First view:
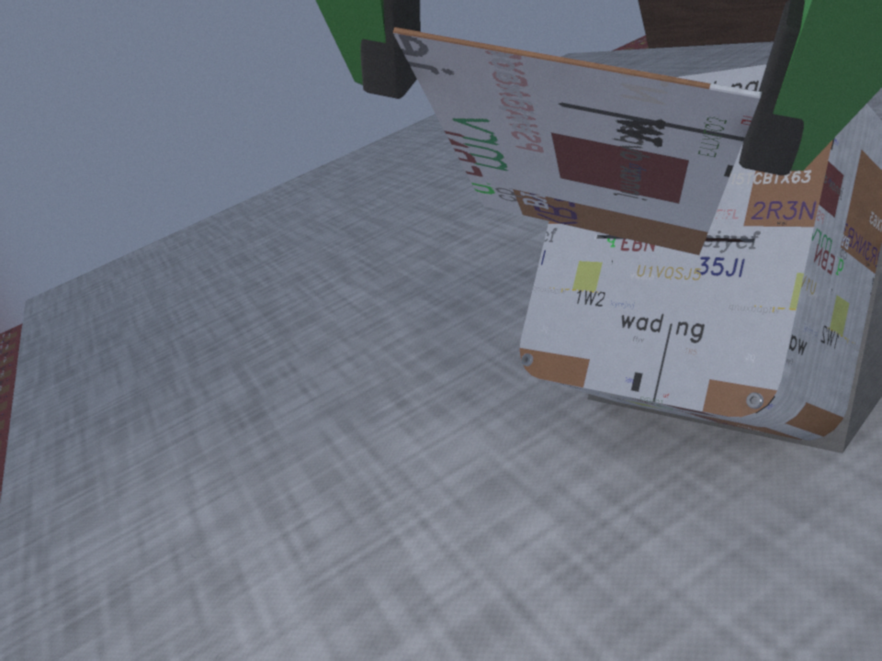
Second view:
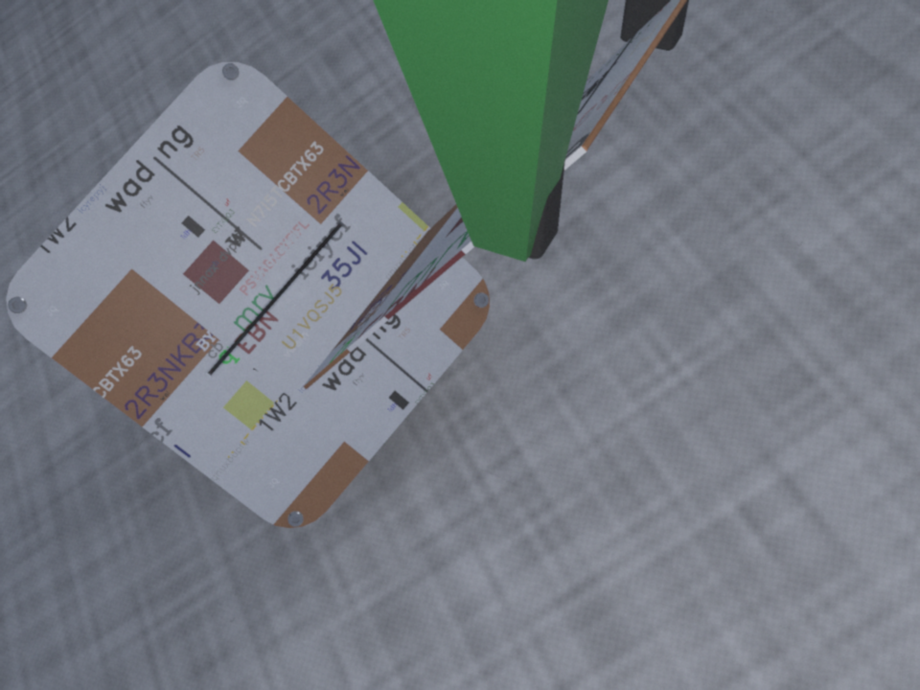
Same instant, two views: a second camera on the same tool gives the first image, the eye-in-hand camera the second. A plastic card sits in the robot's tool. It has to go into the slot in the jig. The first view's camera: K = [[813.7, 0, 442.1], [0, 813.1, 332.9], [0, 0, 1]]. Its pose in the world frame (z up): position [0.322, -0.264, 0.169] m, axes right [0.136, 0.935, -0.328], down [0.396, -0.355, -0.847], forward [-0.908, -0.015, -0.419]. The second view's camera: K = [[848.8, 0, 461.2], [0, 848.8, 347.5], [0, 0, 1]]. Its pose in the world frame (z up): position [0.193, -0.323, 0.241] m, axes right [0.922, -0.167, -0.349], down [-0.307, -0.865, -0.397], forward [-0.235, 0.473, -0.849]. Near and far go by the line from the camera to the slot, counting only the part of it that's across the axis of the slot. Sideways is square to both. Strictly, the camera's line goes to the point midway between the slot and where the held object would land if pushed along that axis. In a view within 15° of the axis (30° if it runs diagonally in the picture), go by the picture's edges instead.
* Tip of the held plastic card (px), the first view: [588, 228]
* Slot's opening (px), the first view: [668, 238]
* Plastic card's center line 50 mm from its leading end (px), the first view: [578, 153]
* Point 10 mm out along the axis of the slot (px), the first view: [650, 227]
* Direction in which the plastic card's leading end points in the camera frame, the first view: [0.21, 0.16, 0.97]
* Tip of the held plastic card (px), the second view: [371, 303]
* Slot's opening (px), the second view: [275, 298]
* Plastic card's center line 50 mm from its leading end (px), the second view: [503, 184]
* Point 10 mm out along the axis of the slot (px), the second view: [277, 299]
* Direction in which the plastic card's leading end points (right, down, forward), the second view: [-0.53, 0.37, 0.76]
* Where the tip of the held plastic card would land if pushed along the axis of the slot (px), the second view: [345, 296]
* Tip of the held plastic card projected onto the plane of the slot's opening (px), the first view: [696, 285]
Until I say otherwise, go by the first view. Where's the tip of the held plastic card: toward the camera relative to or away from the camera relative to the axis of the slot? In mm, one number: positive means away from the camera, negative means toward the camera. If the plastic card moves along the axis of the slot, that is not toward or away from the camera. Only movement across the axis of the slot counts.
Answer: -17.1
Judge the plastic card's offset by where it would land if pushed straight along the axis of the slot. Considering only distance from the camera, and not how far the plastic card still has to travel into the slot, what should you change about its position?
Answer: Move it farther from the camera
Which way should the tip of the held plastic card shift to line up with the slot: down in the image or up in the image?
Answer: Up
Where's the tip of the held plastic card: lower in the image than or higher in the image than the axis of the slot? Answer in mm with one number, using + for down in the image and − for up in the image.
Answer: +8.0
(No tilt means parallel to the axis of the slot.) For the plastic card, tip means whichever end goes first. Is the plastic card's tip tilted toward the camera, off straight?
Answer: No.
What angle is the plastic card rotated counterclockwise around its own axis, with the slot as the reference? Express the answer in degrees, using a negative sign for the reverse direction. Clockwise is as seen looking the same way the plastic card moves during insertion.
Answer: -2
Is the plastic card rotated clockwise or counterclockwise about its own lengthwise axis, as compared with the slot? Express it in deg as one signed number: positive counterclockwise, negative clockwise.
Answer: -2
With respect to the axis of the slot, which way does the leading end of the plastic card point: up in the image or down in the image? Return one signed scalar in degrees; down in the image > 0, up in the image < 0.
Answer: +14
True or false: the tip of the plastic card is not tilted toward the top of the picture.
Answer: True
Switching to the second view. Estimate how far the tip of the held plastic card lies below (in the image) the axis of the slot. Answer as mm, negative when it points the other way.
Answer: -0.4
